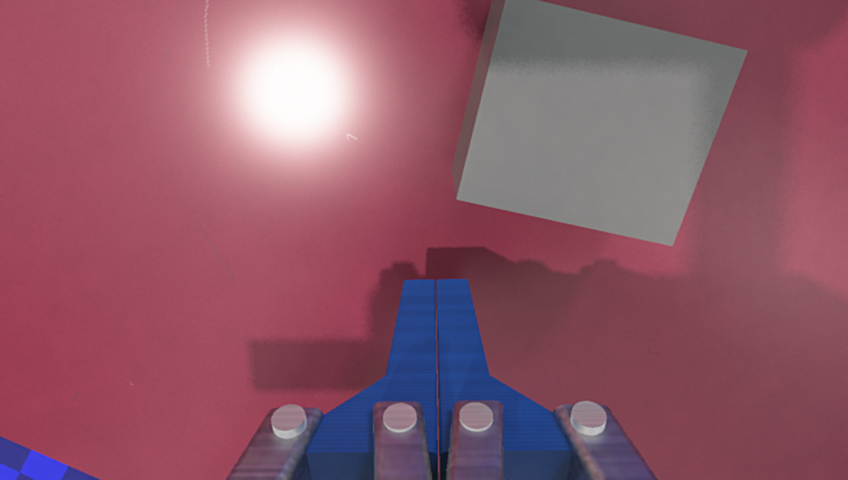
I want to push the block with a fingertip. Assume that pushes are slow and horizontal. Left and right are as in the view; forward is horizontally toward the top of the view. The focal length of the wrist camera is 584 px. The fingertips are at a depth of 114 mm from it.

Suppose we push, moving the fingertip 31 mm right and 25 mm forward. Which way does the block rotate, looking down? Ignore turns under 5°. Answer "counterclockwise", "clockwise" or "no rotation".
counterclockwise

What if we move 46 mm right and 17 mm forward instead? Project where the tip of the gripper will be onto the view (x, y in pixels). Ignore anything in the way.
[684, 226]

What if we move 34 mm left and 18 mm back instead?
[270, 388]

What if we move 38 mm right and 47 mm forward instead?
[663, 60]
